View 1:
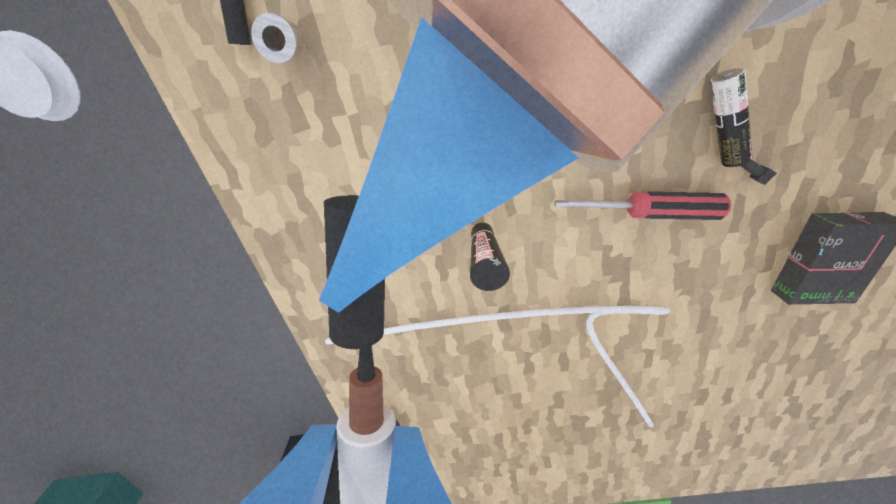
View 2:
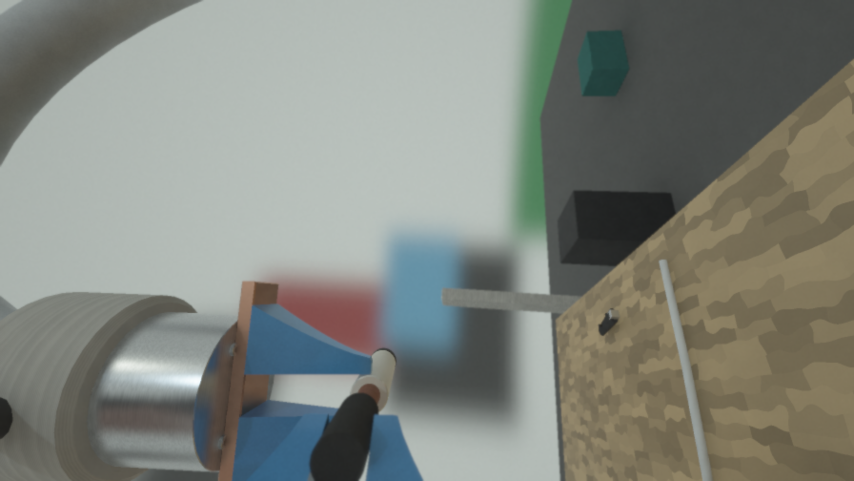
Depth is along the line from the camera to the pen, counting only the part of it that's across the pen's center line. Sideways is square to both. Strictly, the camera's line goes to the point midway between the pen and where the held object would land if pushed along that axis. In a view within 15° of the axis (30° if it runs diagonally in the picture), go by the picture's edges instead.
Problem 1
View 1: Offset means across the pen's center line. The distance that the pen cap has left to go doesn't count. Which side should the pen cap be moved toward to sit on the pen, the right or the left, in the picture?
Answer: right
